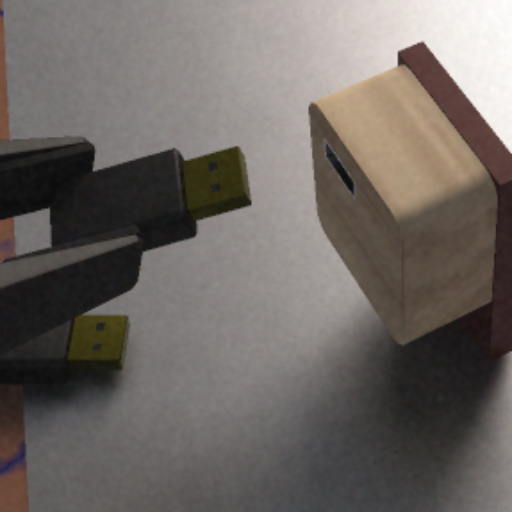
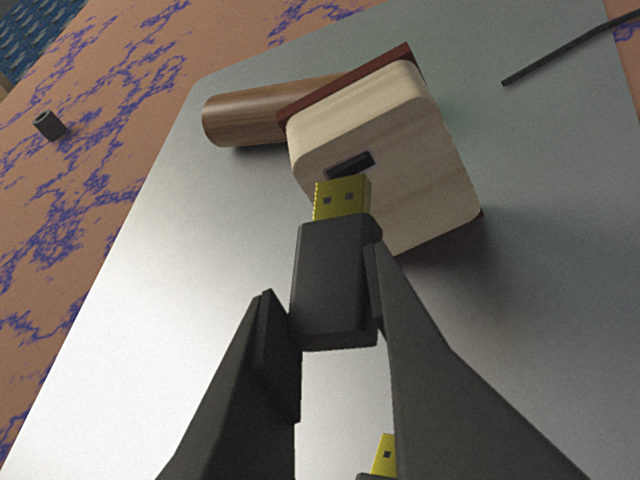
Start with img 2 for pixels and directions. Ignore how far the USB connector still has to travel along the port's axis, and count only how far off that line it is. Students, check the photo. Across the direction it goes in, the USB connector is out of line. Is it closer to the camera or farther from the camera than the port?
Closer
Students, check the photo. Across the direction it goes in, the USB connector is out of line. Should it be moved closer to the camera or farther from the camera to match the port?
Farther
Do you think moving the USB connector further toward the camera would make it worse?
Yes
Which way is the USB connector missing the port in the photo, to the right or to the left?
It's missing it to the left.
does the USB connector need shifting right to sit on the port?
yes
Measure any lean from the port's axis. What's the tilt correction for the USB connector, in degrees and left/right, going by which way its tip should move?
16° left
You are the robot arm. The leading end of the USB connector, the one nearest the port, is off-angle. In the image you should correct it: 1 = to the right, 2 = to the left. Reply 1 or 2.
2
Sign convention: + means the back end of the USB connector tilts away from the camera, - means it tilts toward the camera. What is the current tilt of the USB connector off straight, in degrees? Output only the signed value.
+18
